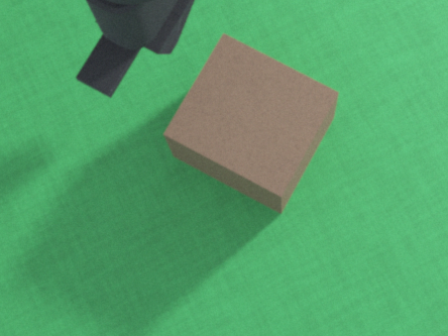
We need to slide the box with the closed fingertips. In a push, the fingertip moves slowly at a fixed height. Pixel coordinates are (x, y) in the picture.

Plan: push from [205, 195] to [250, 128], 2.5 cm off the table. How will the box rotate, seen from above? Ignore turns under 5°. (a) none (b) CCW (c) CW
a
